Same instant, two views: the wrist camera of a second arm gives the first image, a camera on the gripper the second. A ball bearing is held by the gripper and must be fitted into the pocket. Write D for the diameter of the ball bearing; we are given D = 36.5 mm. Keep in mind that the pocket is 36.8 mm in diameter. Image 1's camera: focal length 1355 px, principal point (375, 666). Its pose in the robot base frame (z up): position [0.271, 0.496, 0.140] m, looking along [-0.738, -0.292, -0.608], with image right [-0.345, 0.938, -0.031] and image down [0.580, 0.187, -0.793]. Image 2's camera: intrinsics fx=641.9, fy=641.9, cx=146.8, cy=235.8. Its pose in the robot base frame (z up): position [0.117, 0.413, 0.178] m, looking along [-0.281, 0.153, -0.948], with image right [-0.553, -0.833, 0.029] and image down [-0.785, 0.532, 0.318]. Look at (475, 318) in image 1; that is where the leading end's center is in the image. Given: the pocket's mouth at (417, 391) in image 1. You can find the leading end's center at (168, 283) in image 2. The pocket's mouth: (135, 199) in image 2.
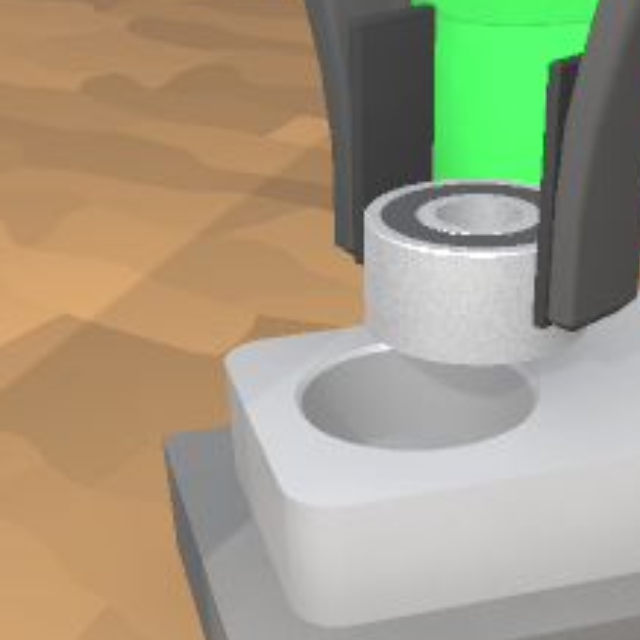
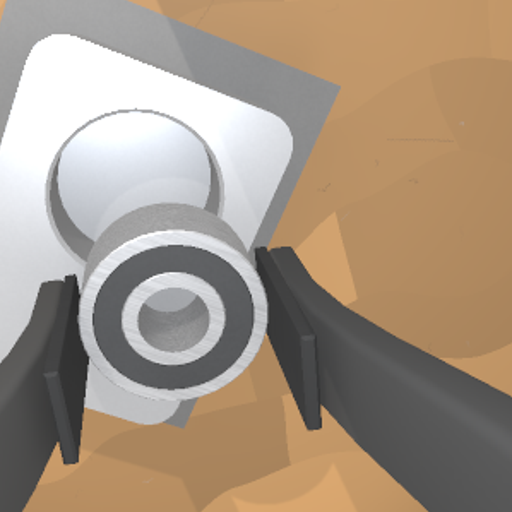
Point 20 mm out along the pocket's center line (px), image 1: (415, 268)
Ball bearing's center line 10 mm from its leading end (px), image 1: (477, 259)
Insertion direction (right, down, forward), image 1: [0.03, 0.79, 0.61]
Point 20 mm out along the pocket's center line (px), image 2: (136, 227)
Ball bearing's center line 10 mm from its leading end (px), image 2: (171, 303)
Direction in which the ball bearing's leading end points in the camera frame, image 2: [-0.03, -0.34, 0.94]
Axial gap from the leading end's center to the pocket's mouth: 5.0 mm
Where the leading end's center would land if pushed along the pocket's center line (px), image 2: (166, 274)
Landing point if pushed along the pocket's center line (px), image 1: (475, 347)
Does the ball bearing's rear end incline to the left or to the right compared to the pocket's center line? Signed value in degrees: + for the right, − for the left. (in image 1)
1
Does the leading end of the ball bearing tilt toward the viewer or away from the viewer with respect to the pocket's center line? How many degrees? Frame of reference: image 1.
1 deg toward
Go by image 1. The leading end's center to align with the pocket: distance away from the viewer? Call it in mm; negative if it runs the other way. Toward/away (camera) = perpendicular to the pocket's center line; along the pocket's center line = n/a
-16.4
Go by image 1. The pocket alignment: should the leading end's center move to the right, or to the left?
Left
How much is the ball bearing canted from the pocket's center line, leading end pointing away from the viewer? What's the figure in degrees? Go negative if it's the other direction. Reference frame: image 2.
-1
